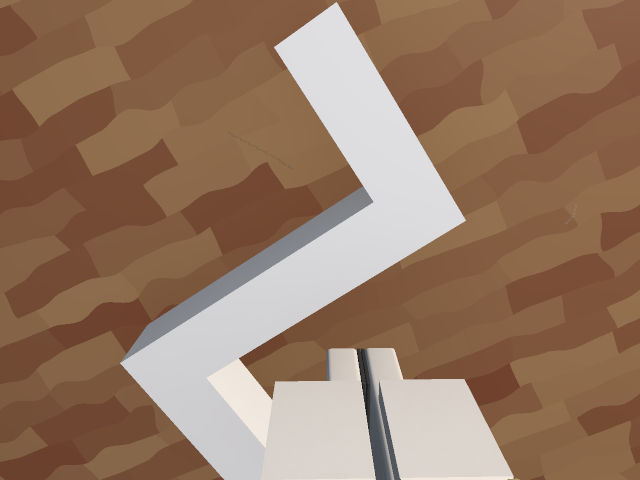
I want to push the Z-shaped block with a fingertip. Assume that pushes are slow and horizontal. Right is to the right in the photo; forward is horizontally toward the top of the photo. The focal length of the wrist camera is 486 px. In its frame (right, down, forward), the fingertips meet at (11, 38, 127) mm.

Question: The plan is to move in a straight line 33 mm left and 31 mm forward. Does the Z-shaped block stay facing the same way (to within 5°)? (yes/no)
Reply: no

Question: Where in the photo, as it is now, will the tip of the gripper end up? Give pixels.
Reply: (228, 274)

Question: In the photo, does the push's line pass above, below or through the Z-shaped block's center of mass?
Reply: Below it

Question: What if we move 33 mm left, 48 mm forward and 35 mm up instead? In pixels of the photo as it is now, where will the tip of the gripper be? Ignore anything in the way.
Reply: (181, 254)

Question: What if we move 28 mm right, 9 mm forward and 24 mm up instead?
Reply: (503, 412)
